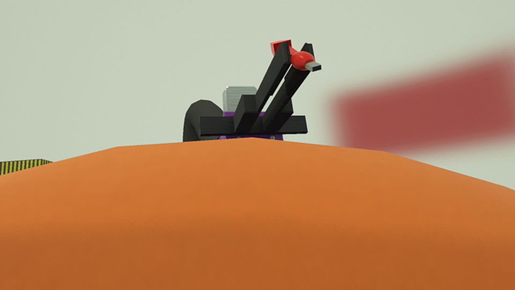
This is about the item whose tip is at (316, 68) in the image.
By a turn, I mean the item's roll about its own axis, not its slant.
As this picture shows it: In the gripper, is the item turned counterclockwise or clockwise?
counterclockwise
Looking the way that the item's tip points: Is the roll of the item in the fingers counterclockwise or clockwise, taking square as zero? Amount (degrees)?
clockwise, 16 degrees
